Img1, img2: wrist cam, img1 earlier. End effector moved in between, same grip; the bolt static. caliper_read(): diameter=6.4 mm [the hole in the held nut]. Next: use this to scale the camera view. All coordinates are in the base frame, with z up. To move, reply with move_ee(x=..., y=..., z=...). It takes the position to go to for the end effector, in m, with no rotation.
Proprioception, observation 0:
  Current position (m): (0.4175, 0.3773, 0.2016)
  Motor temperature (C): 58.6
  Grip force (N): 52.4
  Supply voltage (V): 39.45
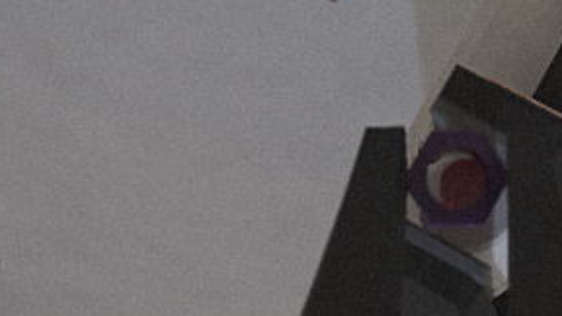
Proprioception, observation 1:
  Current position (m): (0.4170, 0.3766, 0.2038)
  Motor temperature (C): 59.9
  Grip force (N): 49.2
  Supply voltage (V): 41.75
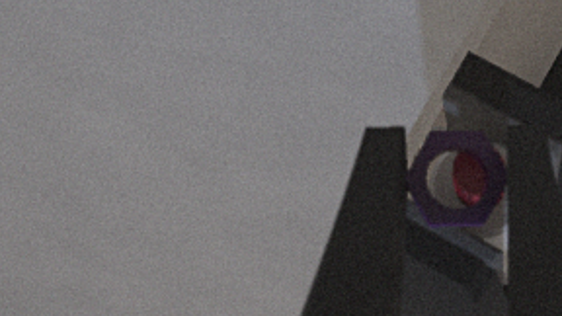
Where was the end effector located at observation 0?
(0.4175, 0.3773, 0.2016)

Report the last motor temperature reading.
59.9 C

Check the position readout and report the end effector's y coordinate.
0.3766 m
